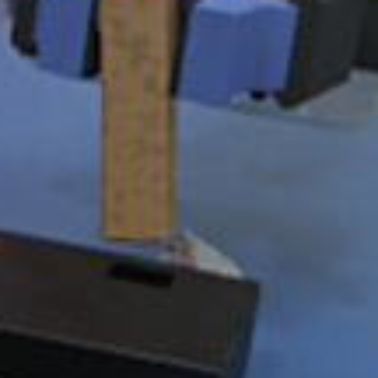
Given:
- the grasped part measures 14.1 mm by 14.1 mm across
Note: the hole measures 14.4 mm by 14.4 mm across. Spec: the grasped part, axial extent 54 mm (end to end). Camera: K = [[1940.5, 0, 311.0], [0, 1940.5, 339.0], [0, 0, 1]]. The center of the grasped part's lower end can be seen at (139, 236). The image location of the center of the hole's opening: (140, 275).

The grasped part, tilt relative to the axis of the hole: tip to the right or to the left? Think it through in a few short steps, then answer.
Tip at (139, 236)
30 mm back along its center line: (139, 98)
If it were straight, that would be at (161, 101)
The difference has a component of 22.1 px to the left
At about 4.72 px/mm, that's 22.1 / 4.72 = 4.7 mm
Its upper end leans asin(4.7 / 30) = 9° that way, so its tip points to the right
So: Right
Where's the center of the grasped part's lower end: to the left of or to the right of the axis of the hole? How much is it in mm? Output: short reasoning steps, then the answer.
Tip at (139, 236), hole at (140, 275)
Gap along the axis ≈ 8.4 mm
Pushed straight in, it lands at (133, 273)
Its miss has a component of 7.8 px to the left
Scale that way ≈ 4.6 px/mm
Offset = 7.8 / 4.6 = 1.7 mm
So: Left, 1.7 mm
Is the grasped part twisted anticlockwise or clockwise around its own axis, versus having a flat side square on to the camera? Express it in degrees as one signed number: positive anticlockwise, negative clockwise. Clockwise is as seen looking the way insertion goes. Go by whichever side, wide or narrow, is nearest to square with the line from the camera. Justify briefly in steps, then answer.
Across its tip, its midline runs from (111, 234) to (166, 237)
Square to the camera, that would run from (111, 236) to (167, 236)
So it's rolled about 11° clockwise
So: -11
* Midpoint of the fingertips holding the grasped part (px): (135, 42)
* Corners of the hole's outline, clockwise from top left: (114, 261), (178, 274), (167, 289), (102, 276)
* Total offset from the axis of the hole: 1.8 mm
